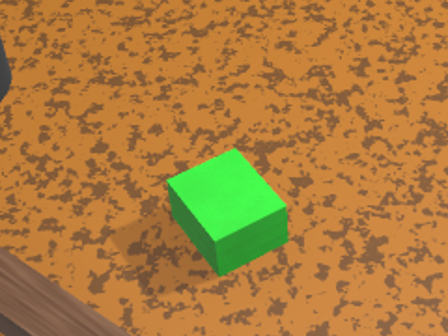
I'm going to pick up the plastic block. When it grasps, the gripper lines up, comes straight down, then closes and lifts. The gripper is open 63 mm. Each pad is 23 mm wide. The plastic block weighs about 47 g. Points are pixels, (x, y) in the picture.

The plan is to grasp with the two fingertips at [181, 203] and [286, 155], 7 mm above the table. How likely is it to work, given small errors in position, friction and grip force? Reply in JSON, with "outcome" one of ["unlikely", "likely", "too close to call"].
{"outcome": "unlikely"}
